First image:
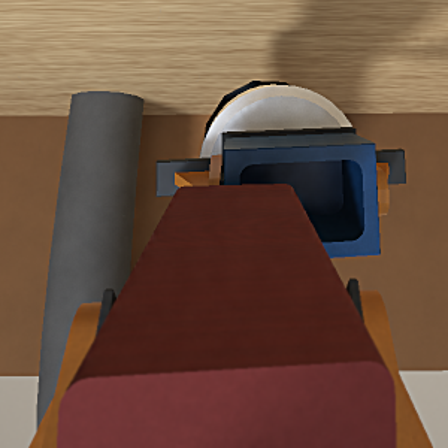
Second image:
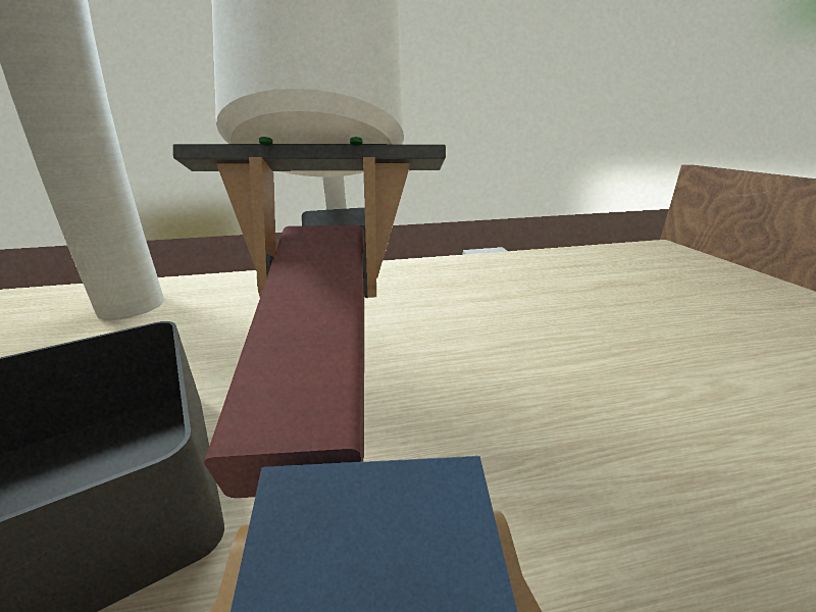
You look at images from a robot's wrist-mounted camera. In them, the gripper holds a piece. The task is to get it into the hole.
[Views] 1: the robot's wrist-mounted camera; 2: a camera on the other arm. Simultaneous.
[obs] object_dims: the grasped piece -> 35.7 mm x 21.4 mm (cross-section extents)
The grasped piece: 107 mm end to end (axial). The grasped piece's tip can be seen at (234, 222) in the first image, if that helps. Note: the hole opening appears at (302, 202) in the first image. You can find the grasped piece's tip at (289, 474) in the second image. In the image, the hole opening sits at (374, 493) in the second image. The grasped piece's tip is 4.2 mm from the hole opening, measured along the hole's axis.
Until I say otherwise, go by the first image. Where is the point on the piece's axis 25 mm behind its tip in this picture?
(234, 247)
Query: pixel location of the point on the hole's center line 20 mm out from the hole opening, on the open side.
(311, 218)
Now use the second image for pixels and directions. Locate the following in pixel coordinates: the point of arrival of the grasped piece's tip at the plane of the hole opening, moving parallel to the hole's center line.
(286, 492)
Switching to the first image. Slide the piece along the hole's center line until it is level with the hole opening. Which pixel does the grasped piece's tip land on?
(234, 219)
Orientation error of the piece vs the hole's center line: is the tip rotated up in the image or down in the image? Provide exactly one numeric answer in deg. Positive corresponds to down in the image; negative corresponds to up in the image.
0
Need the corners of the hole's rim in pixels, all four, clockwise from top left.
(239, 164), (361, 159), (365, 240), (240, 248)
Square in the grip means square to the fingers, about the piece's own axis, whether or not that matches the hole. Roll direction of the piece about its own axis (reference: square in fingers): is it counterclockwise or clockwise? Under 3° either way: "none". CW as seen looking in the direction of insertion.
none
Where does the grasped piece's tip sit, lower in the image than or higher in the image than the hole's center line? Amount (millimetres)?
4.3 mm lower
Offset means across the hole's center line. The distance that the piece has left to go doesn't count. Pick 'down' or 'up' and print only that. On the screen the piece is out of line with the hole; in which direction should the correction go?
up
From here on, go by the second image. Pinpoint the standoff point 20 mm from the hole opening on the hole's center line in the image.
(373, 423)
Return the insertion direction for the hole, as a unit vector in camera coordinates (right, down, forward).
[0.08, 0.65, -0.76]
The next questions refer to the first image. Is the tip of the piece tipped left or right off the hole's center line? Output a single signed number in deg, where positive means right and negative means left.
0
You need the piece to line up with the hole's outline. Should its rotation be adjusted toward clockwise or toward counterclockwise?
It should be adjusted toward counterclockwise.
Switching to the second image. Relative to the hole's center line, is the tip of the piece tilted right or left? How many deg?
0°
